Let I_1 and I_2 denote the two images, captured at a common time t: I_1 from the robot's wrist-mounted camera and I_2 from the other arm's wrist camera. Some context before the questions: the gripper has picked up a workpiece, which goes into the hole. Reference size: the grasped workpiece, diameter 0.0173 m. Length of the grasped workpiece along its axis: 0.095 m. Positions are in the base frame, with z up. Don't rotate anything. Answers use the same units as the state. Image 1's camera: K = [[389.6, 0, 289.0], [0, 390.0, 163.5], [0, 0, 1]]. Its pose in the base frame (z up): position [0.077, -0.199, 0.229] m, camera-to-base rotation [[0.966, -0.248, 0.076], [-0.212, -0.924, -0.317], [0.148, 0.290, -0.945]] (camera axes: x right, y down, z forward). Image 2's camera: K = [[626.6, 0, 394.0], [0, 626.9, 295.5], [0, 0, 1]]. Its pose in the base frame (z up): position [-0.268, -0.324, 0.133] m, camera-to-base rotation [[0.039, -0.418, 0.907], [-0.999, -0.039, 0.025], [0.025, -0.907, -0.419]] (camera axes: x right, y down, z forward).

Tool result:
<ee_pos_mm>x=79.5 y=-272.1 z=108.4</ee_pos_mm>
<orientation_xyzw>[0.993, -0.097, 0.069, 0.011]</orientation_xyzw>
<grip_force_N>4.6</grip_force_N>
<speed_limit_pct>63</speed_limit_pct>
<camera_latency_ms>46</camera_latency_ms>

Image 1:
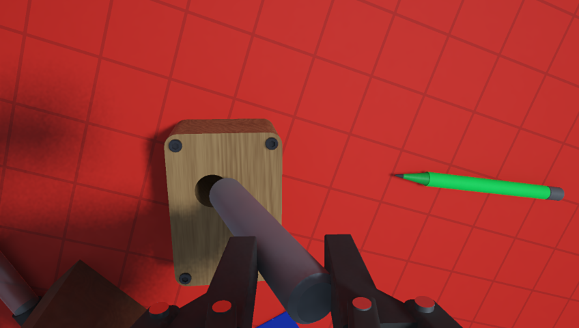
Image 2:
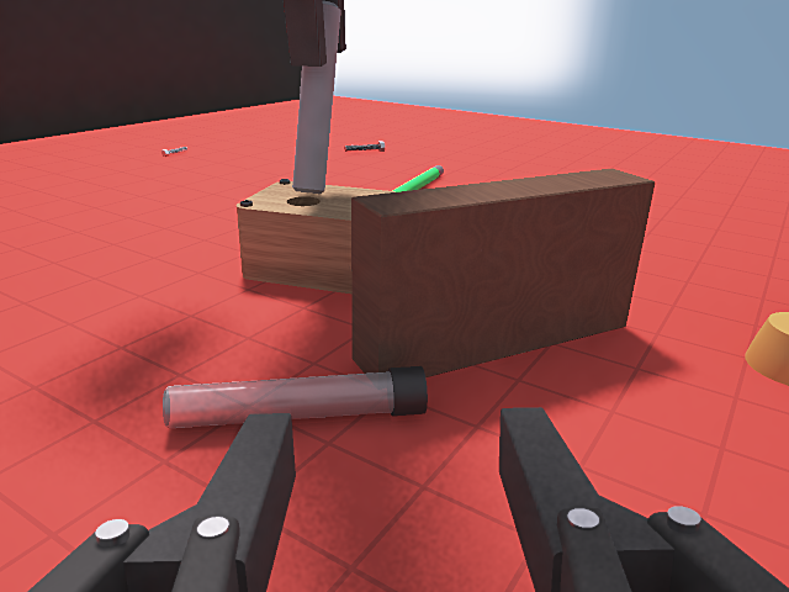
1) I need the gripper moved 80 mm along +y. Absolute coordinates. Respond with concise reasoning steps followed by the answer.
Now at x=79.5 y=-272.1 z=108.4
Move by x=0.0 y=80.0 z=0.0
x: 79.5 + 0.0 = 79.5
y: -272.1 + 80.0 = -192.1
z: 108.4 + 0.0 = 108.4
So: x=79.5 y=-192.1 z=108.4
